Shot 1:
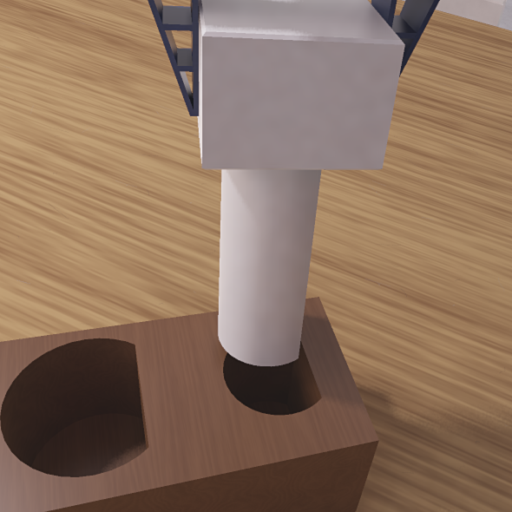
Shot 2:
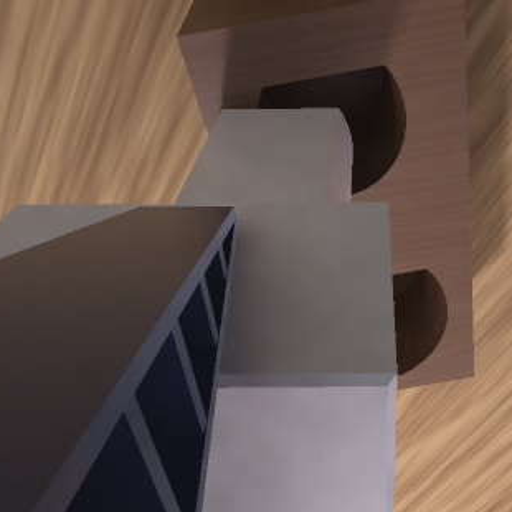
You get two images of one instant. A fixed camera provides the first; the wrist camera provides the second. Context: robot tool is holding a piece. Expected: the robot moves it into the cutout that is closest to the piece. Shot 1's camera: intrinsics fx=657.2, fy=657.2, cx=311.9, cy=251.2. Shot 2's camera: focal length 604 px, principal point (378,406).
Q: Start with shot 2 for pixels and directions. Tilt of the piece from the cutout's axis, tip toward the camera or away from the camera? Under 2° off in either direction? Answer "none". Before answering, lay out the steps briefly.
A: Tip at (285,148)
50 mm back along its center line: (264,228)
If it were straight, that would be at (287,229)
The difference has a component of 1.4 px toward the camera
At about 3.87 px/mm, that's 1.4 / 3.87 = 0.4 mm
Its rear end leans asin(0.4 / 50) = 0° that way
Answer: none
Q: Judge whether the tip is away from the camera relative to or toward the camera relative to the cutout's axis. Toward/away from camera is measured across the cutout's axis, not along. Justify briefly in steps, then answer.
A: Shot 2: tip at (285,148), cutout at (332,126)
Shot 1: tip at (265,334), cutout at (277,369)
Let g be the gap along the axis, d the offset away from shot 2's camera, and s the offset to the right in shot 2
s ≈ -14.7 mm
In shot 2 it looks 3.7 mm out along the axis: 0.33 g + 0.94 d + 0.1 s = 3.7
In shot 1 it looks 14.1 mm out along the axis: 0.62 g - 0.19 d - 0.76 s = 14.1
Solving: g = 5.8 mm, d = 3.5 mm
Answer: Away
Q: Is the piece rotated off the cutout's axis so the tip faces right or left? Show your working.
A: Tip at (285,148)
50 mm back along its center line: (264,228)
If it were straight, that would be at (287,229)
The difference has a component of 22.2 px left
At about 4.19 px/mm, that's 22.2 / 4.19 = 5.3 mm
Its rear end leans asin(5.3 / 50) = 6° that way, so its tip points right
Answer: Right
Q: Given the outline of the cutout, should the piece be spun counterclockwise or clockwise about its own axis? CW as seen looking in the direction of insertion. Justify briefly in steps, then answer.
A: Across its tip, its midline runs from (222,148) to (348,147)
Matched to the cutout, that would run from (224,156) to (347,139)
So it's rolled about 8° clockwise
Answer: Counterclockwise
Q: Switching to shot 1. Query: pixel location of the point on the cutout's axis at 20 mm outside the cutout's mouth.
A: (281,337)
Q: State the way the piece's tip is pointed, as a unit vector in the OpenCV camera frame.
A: [-0.10, 0.81, 0.58]
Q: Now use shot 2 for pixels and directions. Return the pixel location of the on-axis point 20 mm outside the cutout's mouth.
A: (336,152)
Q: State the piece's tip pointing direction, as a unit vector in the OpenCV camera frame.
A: [-0.01, -0.69, 0.72]
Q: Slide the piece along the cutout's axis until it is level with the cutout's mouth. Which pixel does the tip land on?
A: (285,141)
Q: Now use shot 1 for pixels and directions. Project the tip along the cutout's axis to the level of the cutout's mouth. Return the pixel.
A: (264,342)
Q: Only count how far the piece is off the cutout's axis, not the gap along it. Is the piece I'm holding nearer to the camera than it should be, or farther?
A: It's farther than it should be.
